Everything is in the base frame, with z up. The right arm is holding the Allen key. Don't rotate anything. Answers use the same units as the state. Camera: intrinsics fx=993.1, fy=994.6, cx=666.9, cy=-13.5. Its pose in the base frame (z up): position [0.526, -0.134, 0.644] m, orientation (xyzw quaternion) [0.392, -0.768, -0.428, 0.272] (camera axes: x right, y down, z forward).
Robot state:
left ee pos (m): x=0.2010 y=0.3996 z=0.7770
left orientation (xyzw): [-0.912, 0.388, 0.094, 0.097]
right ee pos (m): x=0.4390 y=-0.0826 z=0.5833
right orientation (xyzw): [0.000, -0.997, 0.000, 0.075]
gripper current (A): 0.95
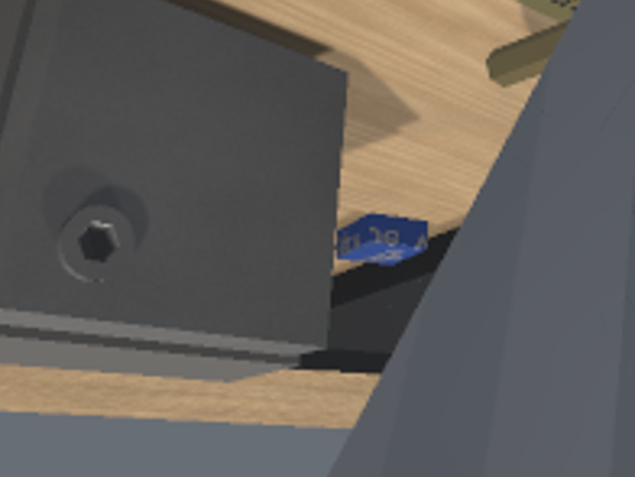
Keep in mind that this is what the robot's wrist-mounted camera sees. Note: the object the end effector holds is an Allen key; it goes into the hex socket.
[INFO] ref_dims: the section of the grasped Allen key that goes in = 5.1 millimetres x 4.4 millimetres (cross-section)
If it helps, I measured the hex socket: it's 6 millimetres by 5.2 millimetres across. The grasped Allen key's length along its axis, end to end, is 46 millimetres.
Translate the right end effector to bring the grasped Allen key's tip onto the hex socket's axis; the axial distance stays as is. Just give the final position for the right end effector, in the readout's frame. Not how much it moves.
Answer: x=0.4445 y=-0.0826 z=0.5900
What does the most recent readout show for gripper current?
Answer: 0.95 A
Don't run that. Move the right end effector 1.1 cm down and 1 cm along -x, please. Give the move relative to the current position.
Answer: x=-0.0100 y=0.0000 z=-0.0110
